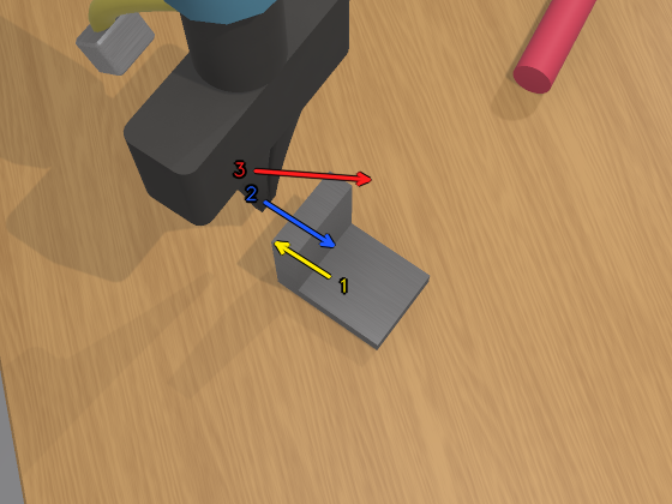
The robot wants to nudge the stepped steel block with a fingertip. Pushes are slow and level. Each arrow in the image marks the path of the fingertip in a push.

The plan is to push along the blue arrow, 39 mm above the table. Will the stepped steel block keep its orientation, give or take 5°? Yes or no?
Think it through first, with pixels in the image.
The push goes from (265, 202) to (332, 245).
In the image, it goes mostly right.
The center of mass is at (333, 255). Projected to the push's height, it's at (333, 244).
The push's line passes through the center of mass.
Pushing right, through the center of mass, slides it with almost no turn.
Answer: Yes
